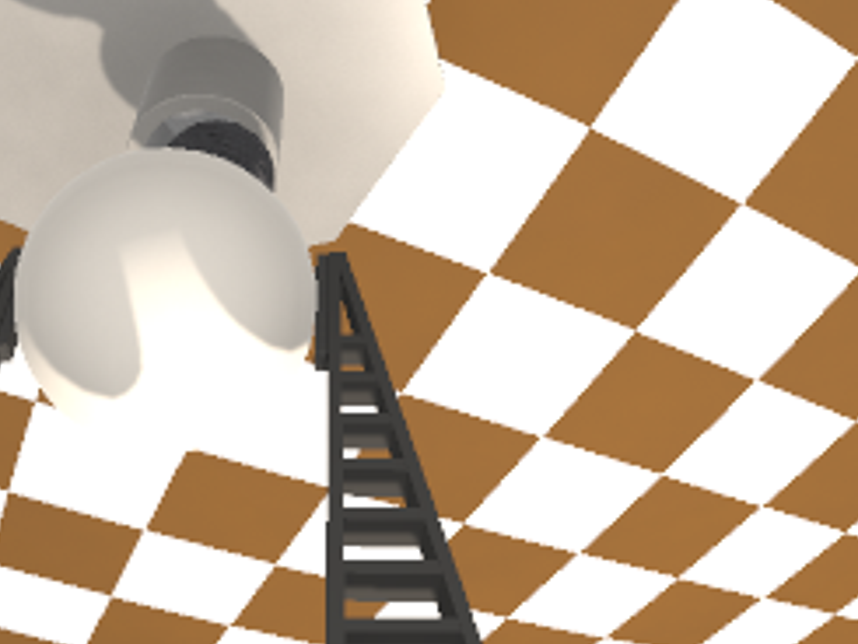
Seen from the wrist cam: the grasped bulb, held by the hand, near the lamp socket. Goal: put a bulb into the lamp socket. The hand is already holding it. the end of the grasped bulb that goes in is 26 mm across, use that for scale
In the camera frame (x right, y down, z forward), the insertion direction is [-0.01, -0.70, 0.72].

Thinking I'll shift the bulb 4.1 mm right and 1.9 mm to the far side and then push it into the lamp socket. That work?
No. That move goes the wrong way. Tilt the bulb's rear end 6° right and 10° to the far side, pivoting on its leading end. Shift the bulb 4.1 mm left and 1.9 mm to the far side. Then push it straight in.
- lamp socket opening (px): (202,161)
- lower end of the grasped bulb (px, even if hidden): (219,172)
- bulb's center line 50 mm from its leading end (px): (173,280)
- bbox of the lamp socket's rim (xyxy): [144, 110, 261, 209]
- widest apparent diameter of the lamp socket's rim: 118 px
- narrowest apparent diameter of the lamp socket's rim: 98 px
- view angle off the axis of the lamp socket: 33°
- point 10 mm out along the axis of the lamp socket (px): (197,186)
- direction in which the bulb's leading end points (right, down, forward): [0.05, -0.54, 0.84]
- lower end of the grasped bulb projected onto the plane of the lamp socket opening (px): (221,157)
